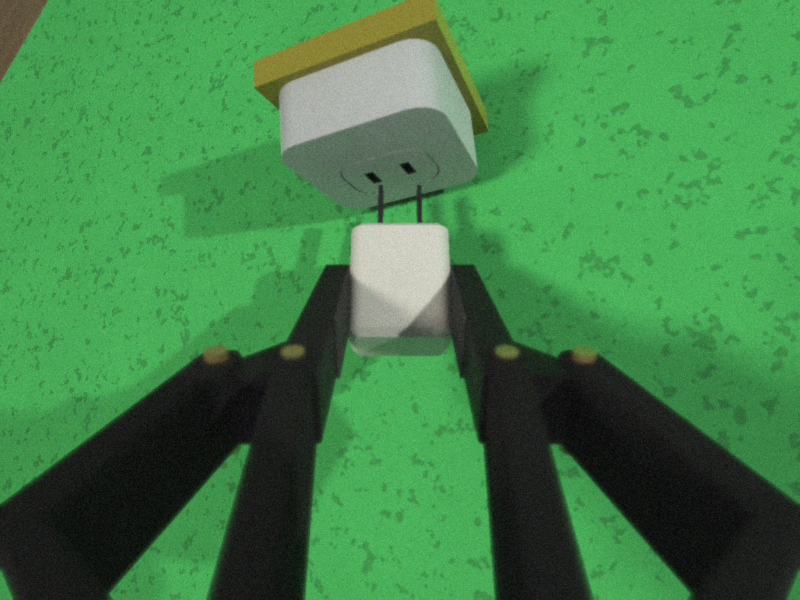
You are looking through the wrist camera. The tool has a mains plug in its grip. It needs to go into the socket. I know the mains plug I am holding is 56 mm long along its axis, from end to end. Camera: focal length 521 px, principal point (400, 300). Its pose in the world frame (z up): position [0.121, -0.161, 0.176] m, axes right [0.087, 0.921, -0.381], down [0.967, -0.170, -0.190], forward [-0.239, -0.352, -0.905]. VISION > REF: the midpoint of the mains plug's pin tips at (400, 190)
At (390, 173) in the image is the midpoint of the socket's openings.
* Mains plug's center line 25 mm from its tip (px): (400, 255)
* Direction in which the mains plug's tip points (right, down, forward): [0.00, -0.91, 0.41]
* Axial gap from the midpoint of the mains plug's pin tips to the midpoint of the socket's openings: 5 mm
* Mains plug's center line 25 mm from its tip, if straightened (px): (406, 260)
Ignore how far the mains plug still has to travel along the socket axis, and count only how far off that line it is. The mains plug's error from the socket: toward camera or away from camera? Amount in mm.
Away from camera, 2 mm.
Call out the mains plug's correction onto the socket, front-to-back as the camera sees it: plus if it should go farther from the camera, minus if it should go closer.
-2 mm
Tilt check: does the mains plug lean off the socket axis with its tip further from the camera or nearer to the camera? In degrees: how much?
10.8° further
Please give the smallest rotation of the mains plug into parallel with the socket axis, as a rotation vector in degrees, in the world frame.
[0, 12, 0]
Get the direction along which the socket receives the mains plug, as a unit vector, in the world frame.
[-1.00, 0.00, 0.00]
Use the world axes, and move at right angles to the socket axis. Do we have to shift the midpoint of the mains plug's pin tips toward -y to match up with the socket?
Yes
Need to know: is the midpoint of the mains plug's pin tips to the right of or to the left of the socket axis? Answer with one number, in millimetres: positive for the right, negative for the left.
3
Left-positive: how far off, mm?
-3 mm
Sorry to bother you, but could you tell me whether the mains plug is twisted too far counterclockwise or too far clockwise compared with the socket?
Clockwise
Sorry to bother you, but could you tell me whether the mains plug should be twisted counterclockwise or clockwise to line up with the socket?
Counterclockwise
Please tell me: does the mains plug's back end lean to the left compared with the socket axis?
Yes
